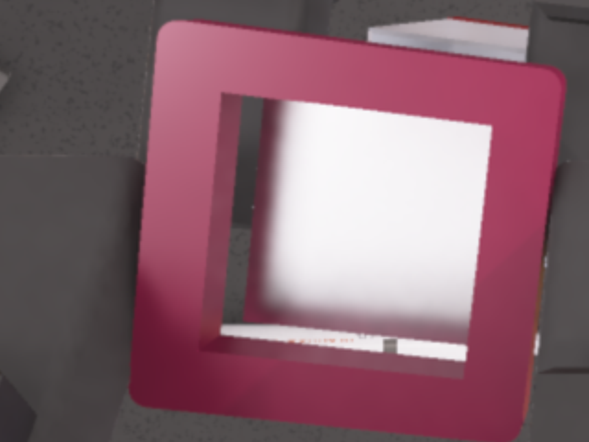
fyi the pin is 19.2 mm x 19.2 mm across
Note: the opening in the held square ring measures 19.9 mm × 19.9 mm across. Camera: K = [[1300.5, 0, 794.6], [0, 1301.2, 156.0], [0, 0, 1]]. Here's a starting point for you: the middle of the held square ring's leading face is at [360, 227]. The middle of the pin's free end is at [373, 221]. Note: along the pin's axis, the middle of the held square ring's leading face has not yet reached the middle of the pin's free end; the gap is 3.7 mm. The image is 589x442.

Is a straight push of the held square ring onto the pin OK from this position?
Yes. It's lined up and straight, so guide it straight on.
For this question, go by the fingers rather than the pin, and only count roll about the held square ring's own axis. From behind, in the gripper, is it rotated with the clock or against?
with
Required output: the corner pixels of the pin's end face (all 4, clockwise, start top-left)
[264, 91], [503, 122], [477, 347], [242, 321]
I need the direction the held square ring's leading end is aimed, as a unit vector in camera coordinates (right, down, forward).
[-0.09, -0.12, 0.99]
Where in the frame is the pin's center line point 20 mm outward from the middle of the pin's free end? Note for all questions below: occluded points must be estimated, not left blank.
[303, 273]
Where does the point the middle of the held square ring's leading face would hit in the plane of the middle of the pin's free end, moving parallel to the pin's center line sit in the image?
[371, 219]
